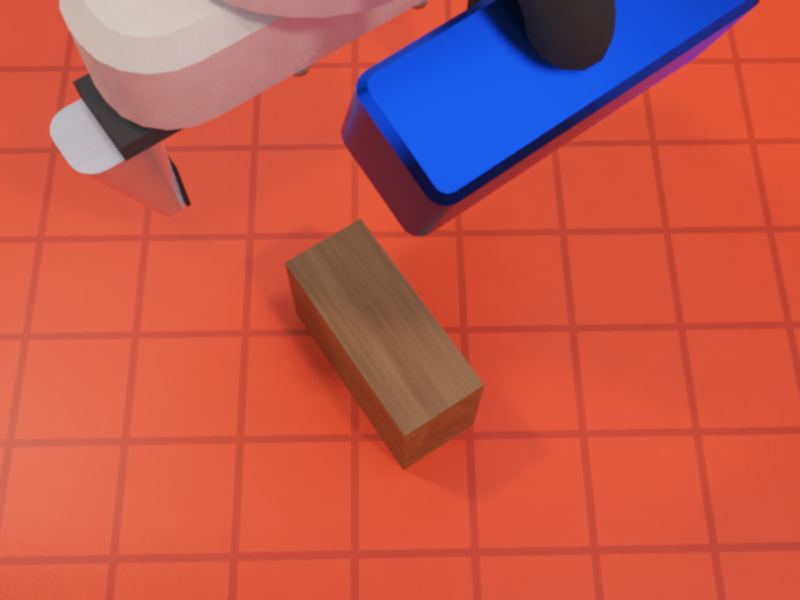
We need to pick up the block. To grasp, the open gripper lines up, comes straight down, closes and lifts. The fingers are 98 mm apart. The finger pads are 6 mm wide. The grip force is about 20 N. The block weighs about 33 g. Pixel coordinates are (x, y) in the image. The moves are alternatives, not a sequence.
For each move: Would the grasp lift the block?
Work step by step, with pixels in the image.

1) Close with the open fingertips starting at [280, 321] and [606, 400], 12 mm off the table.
Way in: clear.
The fingers overlap it by 24 mm from their tips.
Width at the pads: 33 mm
Once gripped, the pads press on it about 20° from head-on.
Weight: about 33 g
Center of mass: [382, 346], 2 mm horizontally from the middle of where it's gripped
The pads can hold that.
Answer: Yes.

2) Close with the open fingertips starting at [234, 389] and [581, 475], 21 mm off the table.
Way in: clear.
The fingers overlap it by 15 mm from their tips.
They meet a corner or a slope.
That's too steep for friction to hold.
Answer: No.
